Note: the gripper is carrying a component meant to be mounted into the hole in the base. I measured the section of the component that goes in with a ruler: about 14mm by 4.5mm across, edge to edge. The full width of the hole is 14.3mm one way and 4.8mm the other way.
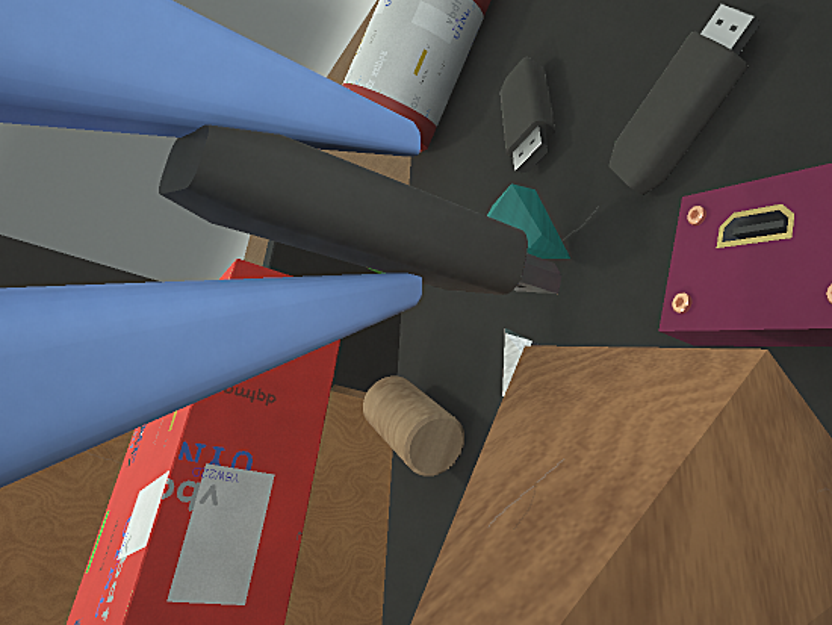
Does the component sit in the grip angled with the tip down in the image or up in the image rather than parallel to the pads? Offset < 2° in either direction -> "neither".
Down
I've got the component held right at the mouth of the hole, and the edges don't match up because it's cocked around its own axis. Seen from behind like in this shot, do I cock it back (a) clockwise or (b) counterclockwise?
b
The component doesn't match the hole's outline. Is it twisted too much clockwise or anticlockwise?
clockwise
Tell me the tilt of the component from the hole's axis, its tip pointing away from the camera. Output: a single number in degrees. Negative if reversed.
9
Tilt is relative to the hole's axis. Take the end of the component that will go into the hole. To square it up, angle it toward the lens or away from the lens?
Toward the lens
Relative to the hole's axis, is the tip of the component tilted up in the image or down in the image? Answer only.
Up
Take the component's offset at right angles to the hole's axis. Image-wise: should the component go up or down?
Up
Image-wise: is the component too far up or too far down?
Too far down
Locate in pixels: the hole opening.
(754, 225)
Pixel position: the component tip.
(530, 277)
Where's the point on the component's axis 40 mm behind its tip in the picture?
(264, 188)
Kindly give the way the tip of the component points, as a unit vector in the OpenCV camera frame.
[0.69, 0.27, 0.67]
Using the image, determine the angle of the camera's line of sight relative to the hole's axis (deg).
43°
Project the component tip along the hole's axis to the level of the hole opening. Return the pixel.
(703, 349)
